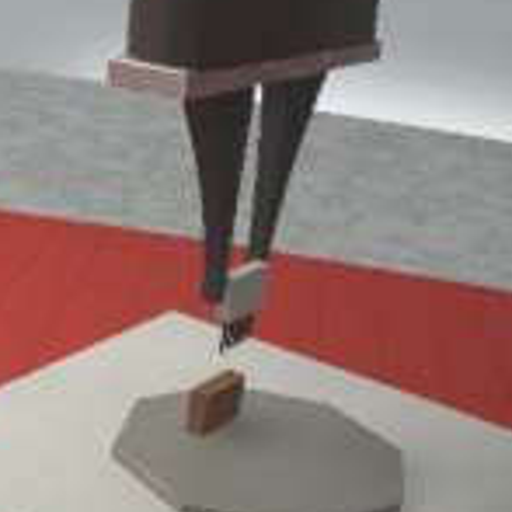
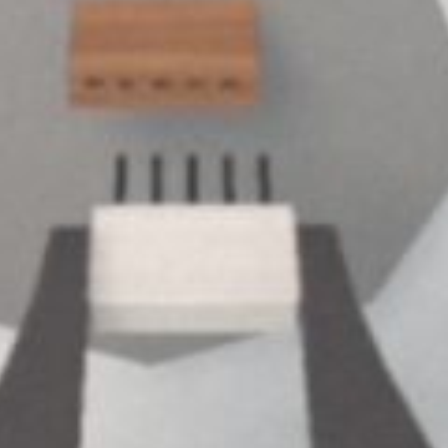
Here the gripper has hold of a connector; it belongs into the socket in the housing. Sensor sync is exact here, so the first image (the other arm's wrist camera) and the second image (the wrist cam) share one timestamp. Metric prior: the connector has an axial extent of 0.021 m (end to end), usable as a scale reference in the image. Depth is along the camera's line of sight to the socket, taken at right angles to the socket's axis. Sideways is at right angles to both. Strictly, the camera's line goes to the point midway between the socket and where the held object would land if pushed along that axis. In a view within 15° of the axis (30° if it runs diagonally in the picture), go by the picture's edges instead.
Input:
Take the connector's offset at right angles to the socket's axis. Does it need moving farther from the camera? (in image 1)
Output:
No.

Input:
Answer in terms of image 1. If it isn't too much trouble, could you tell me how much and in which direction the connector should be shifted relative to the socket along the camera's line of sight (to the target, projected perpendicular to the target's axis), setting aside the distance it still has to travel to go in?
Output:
2.1 mm toward the camera
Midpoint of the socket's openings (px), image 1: (218, 381)
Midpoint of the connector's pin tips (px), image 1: (234, 345)
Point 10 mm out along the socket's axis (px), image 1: (224, 346)
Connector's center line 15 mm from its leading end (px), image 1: (242, 291)
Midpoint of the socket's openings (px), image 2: (162, 85)
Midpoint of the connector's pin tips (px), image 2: (192, 158)
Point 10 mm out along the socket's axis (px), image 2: (161, 148)
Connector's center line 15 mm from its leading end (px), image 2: (193, 267)
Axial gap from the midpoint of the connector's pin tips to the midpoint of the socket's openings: 9.8 mm
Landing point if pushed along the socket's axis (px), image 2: (191, 95)
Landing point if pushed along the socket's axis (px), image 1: (229, 380)
